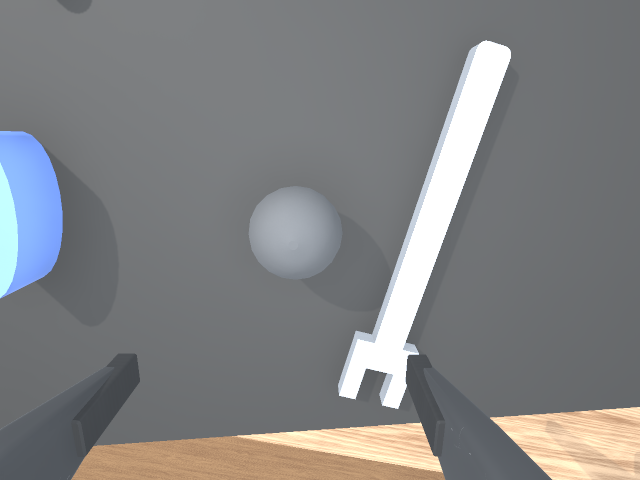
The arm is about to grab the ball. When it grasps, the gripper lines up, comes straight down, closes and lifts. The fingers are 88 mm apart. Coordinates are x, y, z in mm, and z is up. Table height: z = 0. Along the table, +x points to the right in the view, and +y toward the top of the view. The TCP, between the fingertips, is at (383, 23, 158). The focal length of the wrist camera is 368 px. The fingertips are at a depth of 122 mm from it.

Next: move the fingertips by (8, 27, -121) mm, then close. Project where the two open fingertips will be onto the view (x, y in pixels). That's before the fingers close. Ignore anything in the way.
(234, 215) and (374, 217)

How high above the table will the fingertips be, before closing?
37 mm

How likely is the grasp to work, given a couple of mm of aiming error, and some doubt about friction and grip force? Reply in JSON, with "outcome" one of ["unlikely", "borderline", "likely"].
{"outcome": "borderline"}

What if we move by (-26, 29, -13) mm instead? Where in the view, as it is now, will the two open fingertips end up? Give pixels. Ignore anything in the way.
(70, 272) and (328, 274)

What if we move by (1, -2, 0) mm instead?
(143, 372) and (409, 372)

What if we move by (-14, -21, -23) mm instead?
(136, 379) and (354, 380)

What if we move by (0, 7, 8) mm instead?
(124, 363) and (413, 364)

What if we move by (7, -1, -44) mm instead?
(199, 311) and (397, 312)

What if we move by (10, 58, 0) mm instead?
(147, 190) and (450, 193)

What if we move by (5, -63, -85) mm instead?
(226, 376) and (373, 376)

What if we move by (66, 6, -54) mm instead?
(331, 287) and (517, 288)
